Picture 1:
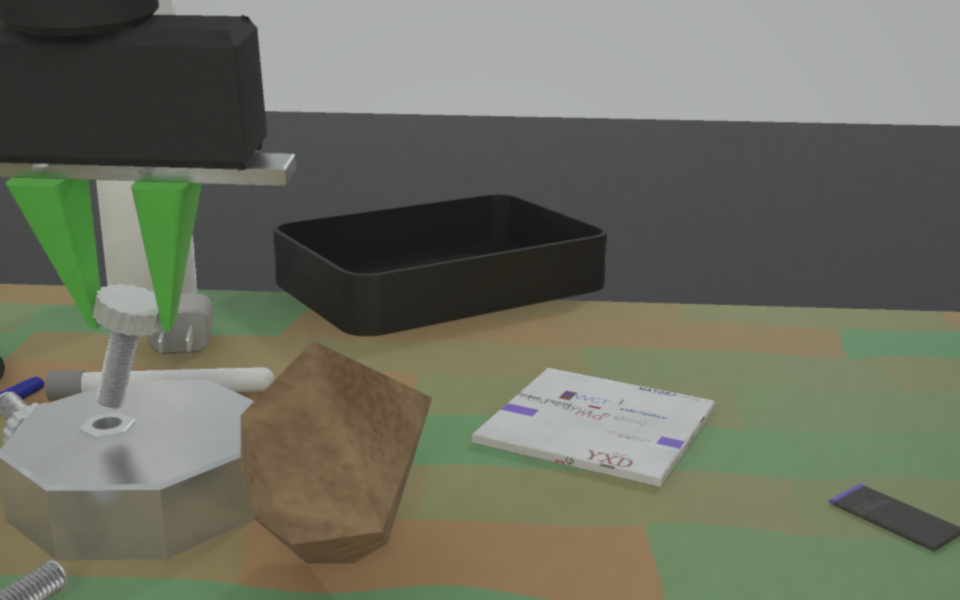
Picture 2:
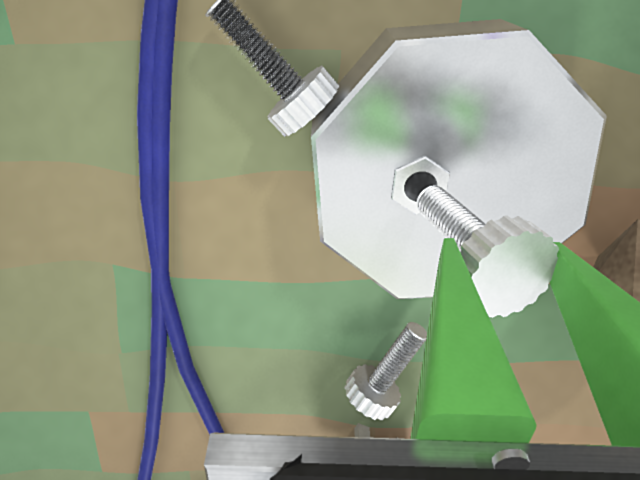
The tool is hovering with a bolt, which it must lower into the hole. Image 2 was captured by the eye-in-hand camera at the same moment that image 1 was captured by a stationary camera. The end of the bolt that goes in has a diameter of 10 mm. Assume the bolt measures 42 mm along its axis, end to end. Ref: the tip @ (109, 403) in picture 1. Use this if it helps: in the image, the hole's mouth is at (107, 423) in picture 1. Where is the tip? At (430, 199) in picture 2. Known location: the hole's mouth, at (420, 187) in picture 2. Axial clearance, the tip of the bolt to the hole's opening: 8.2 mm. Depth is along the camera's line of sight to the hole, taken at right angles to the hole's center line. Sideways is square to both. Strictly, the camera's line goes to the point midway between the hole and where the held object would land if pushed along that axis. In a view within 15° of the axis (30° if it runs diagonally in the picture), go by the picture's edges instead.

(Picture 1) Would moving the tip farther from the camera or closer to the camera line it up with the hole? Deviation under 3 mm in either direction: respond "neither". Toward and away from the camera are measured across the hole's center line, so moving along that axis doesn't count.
neither
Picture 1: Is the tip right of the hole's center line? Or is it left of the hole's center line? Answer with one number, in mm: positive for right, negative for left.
1.4
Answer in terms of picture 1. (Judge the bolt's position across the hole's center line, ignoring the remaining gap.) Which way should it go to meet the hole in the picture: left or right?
Left
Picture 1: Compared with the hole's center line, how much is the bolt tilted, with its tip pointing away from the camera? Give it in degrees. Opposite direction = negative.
8.1
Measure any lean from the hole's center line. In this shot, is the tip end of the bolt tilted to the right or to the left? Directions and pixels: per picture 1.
It's tilted to the left.
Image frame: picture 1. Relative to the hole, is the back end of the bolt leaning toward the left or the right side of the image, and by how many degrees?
Toward the right side, 15.6 degrees
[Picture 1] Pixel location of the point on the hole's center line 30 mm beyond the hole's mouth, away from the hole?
(98, 346)
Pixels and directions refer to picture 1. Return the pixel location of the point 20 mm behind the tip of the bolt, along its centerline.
(119, 355)
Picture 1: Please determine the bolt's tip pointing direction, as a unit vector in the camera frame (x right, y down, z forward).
[-0.31, 0.89, 0.34]
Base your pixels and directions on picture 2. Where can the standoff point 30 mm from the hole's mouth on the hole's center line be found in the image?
(439, 232)
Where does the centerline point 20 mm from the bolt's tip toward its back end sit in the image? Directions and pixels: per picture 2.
(465, 231)
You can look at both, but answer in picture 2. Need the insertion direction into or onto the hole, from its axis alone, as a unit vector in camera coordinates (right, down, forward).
[0.01, -0.49, 0.87]
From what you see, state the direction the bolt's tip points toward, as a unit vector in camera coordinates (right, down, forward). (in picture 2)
[-0.29, -0.49, 0.82]
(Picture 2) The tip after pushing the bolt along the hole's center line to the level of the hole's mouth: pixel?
(426, 188)
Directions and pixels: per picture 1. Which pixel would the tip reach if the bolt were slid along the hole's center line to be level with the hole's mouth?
(111, 424)
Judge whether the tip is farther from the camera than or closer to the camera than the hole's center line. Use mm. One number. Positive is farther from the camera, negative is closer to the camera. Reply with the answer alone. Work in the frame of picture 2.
1.3
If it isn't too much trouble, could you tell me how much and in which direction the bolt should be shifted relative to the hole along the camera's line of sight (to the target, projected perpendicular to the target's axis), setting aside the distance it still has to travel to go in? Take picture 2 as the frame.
1.3 mm toward the camera
